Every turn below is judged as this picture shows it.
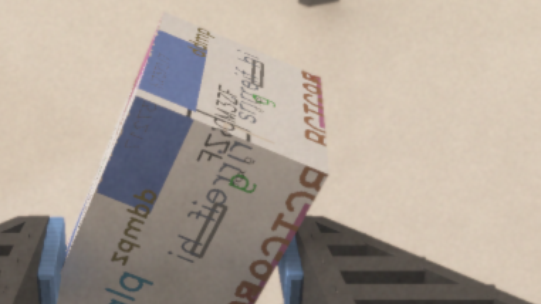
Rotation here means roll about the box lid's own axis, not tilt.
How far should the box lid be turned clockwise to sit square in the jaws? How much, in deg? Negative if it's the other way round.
-22
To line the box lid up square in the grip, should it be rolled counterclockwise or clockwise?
counterclockwise
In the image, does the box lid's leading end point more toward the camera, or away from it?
away
